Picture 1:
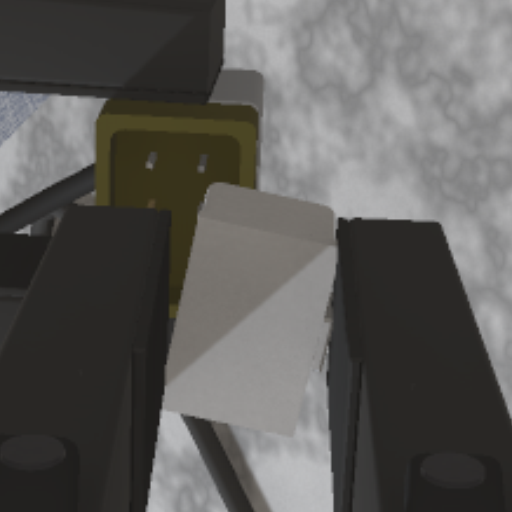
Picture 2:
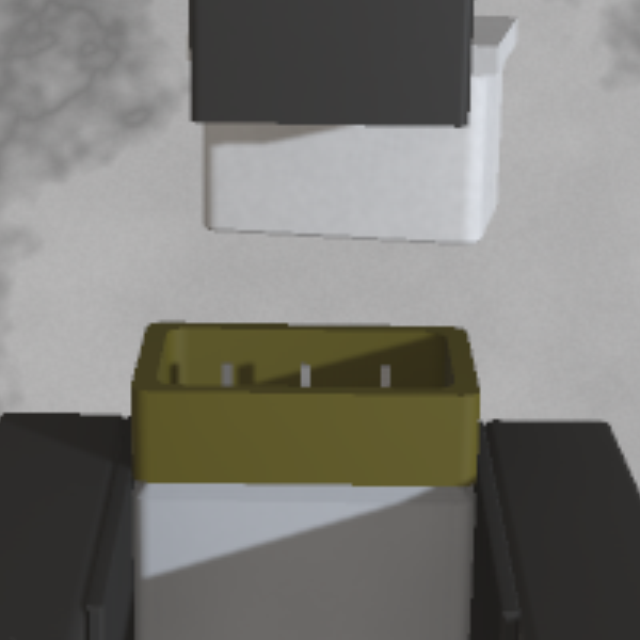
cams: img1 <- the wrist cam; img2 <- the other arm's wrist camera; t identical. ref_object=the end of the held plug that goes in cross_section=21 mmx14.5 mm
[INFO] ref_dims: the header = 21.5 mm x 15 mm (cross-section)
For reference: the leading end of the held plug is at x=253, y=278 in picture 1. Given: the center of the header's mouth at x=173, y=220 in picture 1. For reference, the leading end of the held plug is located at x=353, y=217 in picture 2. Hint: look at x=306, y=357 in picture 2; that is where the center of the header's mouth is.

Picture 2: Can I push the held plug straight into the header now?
No. Turn the held plug 9.8° counterclockwise, as seen from its back end. Move the held plug 3.3 mm left and 9.9 mm to the near side. Then slide it straight in.
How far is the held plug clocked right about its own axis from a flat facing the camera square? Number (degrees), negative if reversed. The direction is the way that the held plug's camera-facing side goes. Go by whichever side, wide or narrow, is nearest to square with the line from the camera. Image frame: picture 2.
-8.7
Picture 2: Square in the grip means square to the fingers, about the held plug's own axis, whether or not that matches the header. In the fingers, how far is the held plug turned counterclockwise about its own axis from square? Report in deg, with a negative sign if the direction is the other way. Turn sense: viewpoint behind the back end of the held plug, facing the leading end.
-9.8
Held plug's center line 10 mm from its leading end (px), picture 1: x=249, y=313
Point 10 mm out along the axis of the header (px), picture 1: x=165, y=250
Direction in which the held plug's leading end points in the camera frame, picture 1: [0.03, -0.39, 0.92]
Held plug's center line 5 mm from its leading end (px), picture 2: x=354, y=152
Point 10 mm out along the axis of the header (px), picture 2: x=308, y=224
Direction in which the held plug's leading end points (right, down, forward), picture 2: [-0.02, 0.92, 0.38]
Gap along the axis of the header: 8.3 mm
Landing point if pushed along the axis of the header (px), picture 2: x=350, y=322
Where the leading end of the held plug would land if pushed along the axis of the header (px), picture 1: x=256, y=252
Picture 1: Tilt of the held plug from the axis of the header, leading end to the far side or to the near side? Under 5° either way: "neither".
neither
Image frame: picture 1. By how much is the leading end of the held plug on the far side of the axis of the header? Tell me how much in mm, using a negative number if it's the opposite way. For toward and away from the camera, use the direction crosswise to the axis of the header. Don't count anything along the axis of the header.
+2.0
